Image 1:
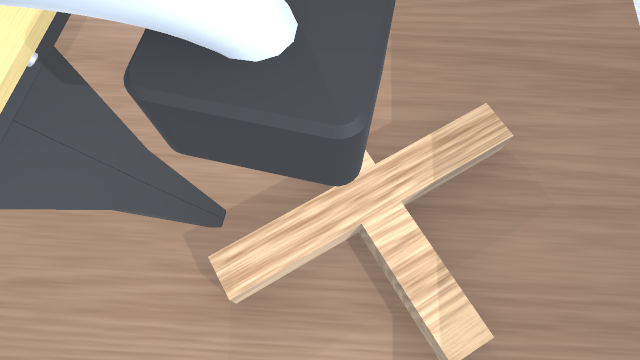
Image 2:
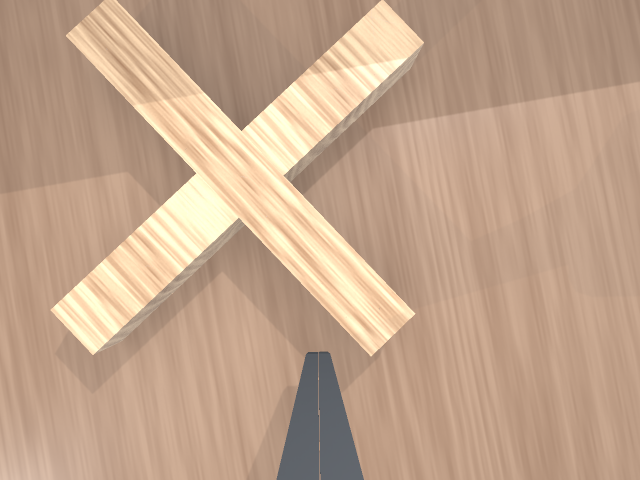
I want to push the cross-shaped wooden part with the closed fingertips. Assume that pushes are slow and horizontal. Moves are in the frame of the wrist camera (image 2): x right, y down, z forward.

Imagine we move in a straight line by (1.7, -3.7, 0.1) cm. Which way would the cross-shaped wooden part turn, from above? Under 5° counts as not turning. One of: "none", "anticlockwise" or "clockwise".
anticlockwise

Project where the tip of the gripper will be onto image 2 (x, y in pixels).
(361, 260)

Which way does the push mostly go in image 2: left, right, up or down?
up

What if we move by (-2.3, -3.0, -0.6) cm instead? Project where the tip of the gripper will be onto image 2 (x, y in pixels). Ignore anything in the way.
(255, 279)

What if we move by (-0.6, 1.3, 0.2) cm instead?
(303, 387)

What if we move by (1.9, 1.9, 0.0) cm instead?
(368, 406)

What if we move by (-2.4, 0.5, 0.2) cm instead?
(256, 368)
